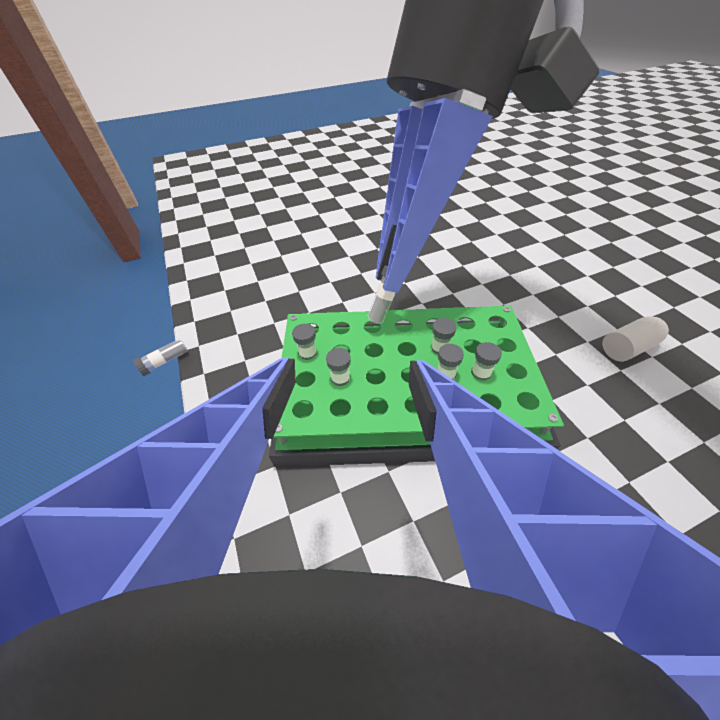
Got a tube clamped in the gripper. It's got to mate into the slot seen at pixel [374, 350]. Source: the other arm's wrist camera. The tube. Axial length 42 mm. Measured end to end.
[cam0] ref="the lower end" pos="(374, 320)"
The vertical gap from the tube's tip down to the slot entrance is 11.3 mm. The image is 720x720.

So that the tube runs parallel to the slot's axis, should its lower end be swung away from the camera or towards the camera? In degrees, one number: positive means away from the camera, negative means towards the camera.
+23.1
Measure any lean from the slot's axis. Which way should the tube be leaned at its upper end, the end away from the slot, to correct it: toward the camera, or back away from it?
Toward the camera
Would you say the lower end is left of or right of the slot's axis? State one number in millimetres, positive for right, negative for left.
+1
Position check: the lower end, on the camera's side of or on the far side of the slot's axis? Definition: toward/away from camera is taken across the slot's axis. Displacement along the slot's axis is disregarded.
Far side
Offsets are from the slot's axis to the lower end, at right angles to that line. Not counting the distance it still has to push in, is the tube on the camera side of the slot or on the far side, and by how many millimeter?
On the far side, 22 mm.
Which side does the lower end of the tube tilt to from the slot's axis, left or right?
Left
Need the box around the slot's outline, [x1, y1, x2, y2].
[364, 343, 383, 357]
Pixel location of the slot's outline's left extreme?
(364, 350)
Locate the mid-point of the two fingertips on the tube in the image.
(386, 285)
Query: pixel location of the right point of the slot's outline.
(383, 350)
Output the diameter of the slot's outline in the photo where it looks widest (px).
19 px
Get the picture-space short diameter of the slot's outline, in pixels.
14 px
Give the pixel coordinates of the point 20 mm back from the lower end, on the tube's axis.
(383, 297)
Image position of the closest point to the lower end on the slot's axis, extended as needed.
(373, 340)
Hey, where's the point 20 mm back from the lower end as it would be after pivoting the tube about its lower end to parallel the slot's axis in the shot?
(374, 301)
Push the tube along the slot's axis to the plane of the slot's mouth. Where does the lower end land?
(374, 330)
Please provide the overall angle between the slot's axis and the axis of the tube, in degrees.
30.7°
